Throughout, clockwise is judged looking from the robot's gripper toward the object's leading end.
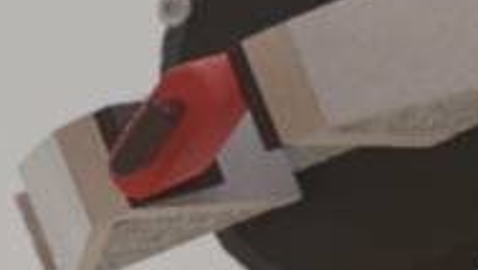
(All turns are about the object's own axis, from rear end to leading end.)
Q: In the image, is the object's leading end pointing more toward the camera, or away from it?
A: toward
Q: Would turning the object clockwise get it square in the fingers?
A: no
